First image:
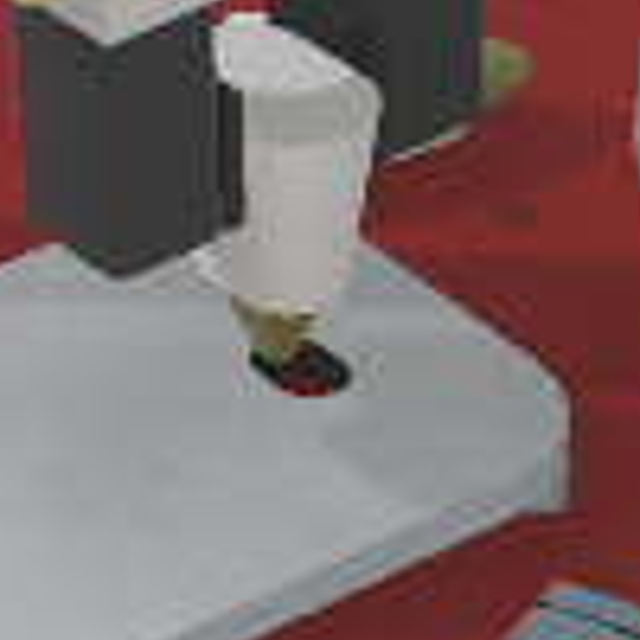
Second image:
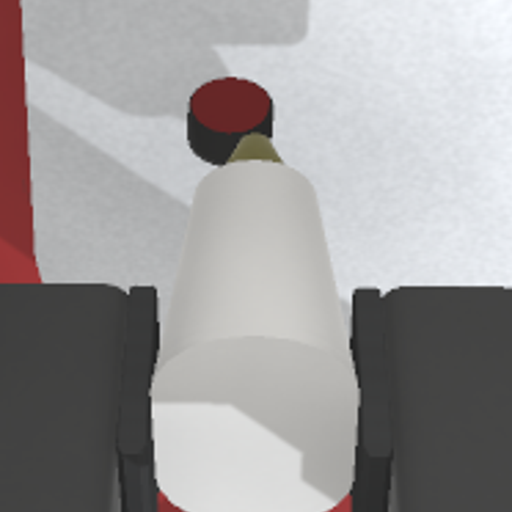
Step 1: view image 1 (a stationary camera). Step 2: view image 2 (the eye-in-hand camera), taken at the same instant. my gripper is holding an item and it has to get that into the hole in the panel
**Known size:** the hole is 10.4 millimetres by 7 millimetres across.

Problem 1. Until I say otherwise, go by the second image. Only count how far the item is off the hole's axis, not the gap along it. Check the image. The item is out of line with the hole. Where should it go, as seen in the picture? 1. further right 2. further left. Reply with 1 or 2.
2
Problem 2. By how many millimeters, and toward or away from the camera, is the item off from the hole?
1 mm away from the camera.
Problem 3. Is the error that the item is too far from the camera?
Yes
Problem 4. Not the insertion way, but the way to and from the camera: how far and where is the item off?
1 mm too far from the camera
